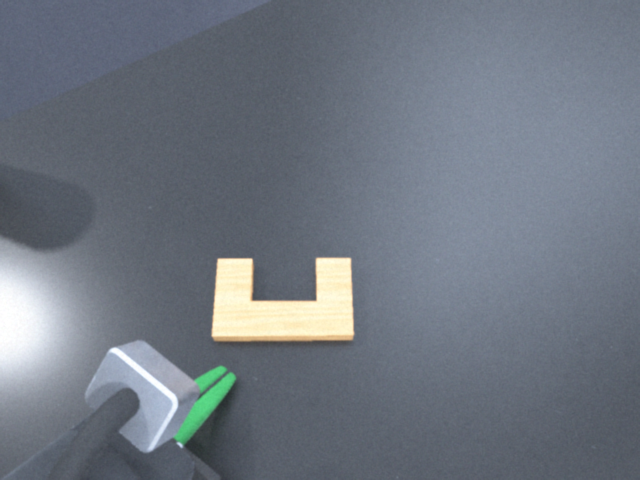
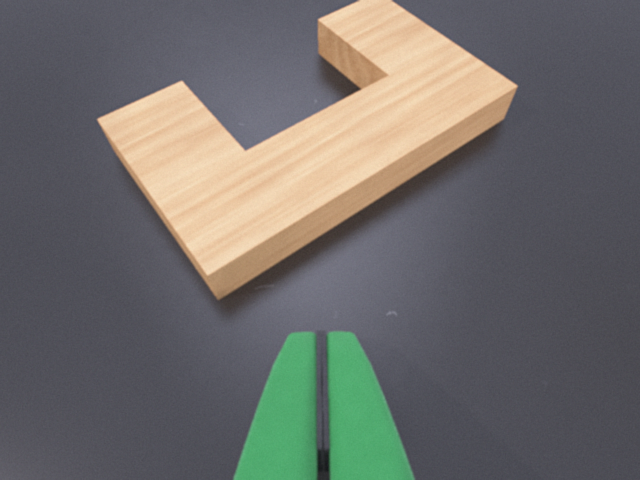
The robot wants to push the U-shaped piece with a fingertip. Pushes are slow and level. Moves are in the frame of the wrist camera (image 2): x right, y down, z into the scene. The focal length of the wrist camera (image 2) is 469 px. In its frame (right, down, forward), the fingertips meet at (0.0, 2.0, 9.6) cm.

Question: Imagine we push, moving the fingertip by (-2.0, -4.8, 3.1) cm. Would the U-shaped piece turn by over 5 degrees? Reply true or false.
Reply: true

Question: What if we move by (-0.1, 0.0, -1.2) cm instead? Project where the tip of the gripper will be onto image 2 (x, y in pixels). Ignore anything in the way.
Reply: (316, 354)
